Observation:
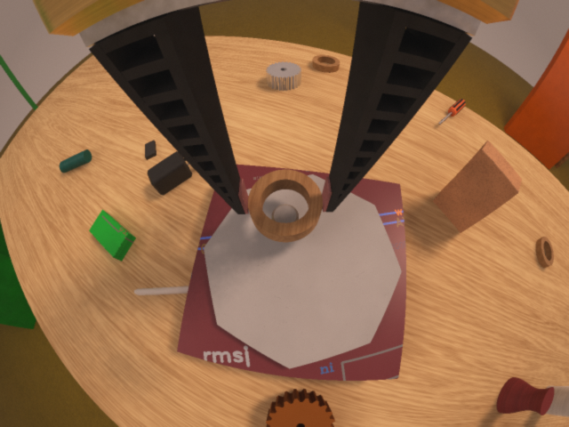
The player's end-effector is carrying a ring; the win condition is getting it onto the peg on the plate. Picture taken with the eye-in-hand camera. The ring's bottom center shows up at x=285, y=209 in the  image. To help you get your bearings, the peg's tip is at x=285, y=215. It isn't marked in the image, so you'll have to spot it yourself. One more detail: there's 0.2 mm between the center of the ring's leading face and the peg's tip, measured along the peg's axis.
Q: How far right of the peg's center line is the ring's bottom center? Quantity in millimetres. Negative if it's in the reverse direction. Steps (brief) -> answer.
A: Bottom at x=285, y=209, peg at x=285, y=215
Gap along the axis ≈ 0.2 mm
Pushed straight on, it lands at x=285, y=209
Its miss has a component of 0.5 px right
Scale that way ≈ 1.63 px/mm
Offset = 0.5 / 1.63 = 0.3 mm
=> 0.3
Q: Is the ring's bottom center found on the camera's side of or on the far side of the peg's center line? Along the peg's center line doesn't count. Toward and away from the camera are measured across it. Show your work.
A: Bottom at x=285, y=209, peg at x=285, y=215
Gap along the axis ≈ 0.2 mm
Pushed straight on, it lands at x=285, y=209
Its miss has a component of 6.2 px away from the camera
Scale that way ≈ 1.48 px/mm
Offset = 6.2 / 1.48 = 4.2 mm
=> Far side
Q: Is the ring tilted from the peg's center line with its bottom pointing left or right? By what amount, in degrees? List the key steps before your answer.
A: Bottom at x=285, y=209
10 mm back along its center line: x=285, y=201
If it were straight, that would be at x=285, y=201
The difference has a component of 0.0 px right
At about 1.74 px/mm, that's 0.0 / 1.74 = 0.0 mm
Its rear end leans asin(0.0 / 10) = 0° that way
=> 0°
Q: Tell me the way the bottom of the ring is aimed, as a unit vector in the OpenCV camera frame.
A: [0.02, 0.41, 0.91]
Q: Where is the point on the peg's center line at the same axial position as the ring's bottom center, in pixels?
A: x=285, y=215
